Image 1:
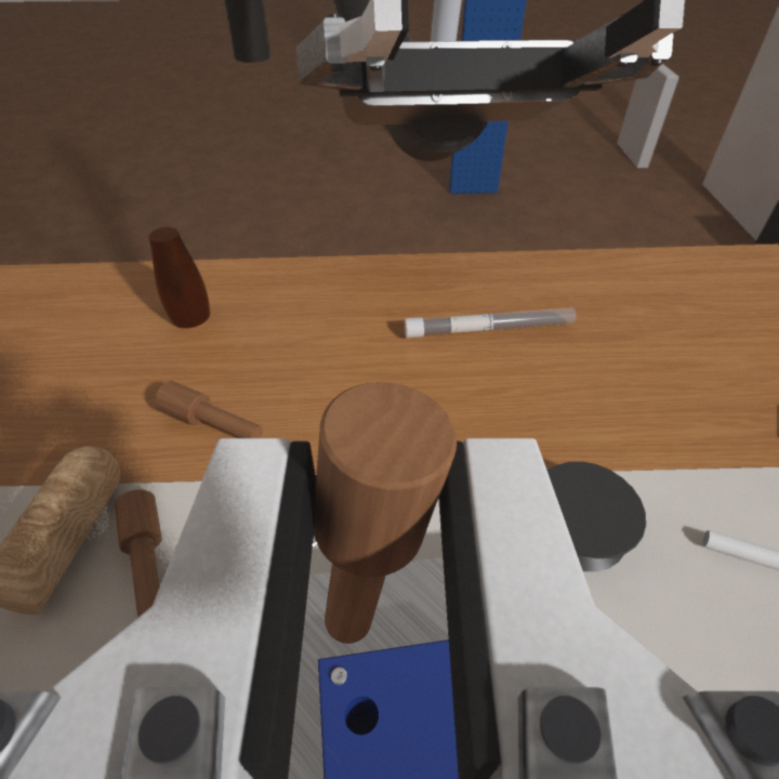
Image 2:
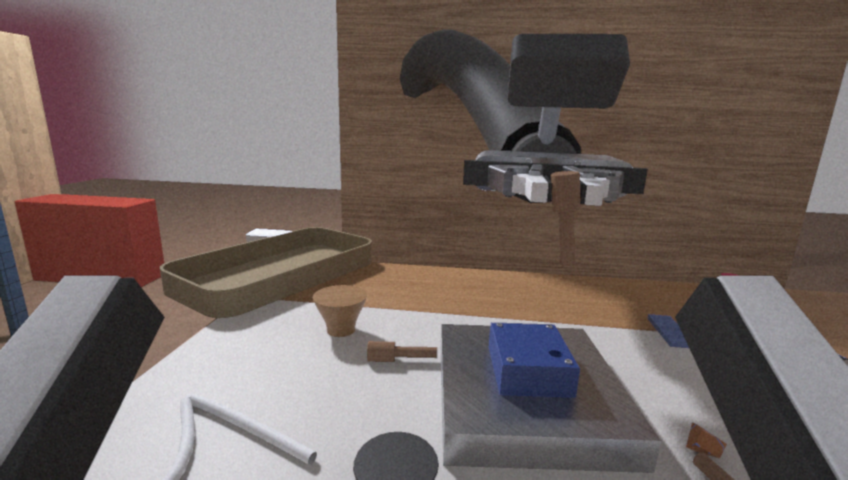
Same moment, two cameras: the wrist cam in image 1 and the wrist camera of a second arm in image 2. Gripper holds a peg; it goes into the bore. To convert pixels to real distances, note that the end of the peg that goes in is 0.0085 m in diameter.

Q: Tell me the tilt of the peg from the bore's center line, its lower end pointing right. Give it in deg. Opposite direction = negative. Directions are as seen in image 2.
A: 8
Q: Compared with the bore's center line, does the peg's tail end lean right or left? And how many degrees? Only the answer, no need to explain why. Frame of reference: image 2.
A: Left, 8°
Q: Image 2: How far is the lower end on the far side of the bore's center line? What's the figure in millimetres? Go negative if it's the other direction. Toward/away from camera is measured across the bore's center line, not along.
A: -1.0
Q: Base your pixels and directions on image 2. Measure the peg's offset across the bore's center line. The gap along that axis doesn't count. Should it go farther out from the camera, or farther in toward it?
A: Farther out from the camera, 1.0 mm.
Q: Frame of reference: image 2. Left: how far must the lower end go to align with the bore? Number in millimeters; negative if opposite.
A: 0.4
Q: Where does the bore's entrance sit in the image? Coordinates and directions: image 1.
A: (361, 715)
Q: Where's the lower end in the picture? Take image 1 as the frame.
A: (348, 619)
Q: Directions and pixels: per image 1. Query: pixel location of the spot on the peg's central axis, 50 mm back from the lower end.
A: (385, 447)
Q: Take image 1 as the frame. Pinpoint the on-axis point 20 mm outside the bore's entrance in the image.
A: (358, 692)
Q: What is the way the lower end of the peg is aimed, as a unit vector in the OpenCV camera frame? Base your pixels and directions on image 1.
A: [-0.14, 0.69, 0.71]
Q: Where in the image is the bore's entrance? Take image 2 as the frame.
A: (555, 353)
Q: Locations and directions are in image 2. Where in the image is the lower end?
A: (567, 263)
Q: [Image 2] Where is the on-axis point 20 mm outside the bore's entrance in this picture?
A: (559, 324)
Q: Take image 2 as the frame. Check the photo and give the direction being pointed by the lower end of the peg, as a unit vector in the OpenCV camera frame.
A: [0.11, 0.96, 0.26]
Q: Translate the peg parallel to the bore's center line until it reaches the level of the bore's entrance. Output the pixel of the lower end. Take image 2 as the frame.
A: (556, 354)
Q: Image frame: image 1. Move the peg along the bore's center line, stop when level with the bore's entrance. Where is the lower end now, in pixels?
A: (360, 710)
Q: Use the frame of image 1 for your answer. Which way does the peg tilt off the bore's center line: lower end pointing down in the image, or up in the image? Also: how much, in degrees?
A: 0°
